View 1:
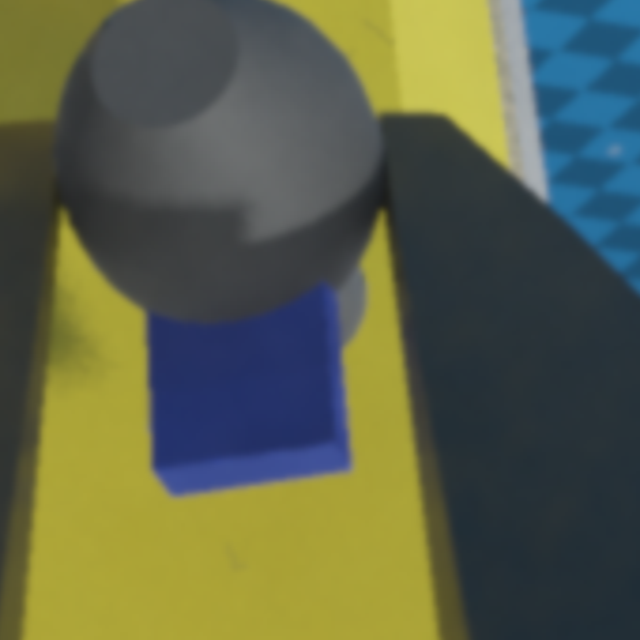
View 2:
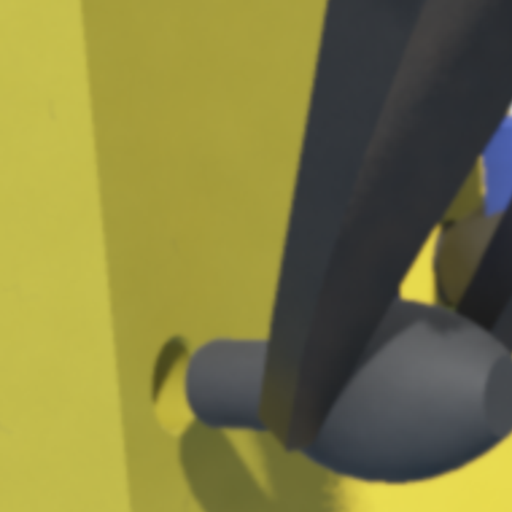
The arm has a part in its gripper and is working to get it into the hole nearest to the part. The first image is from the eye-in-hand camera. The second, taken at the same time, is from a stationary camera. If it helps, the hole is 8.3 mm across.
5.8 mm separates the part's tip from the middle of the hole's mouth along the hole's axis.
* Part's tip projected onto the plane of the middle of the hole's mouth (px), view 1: (330, 344)
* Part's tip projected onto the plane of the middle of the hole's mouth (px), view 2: (150, 381)
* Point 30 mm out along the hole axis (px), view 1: (67, 122)
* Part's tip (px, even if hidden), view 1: (300, 307)
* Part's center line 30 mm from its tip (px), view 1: (169, 67)
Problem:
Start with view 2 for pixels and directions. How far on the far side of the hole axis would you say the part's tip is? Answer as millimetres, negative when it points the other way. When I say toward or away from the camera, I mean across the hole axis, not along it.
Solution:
-4.8
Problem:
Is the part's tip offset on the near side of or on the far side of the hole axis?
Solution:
Near side
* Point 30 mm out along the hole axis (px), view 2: (472, 391)
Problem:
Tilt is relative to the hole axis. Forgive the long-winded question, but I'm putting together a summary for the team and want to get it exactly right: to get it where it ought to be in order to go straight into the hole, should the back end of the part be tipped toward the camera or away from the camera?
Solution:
Away
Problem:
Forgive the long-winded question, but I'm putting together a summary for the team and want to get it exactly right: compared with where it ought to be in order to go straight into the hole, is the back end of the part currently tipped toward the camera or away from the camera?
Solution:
Toward
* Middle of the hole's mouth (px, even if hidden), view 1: (252, 336)
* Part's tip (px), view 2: (206, 383)
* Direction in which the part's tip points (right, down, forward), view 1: [0.21, 0.57, 0.80]
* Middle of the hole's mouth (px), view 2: (177, 385)
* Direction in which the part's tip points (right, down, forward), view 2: [-0.80, -0.08, 0.60]
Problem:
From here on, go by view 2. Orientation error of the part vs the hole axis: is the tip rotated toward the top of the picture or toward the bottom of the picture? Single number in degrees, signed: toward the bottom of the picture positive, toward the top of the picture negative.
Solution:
-1
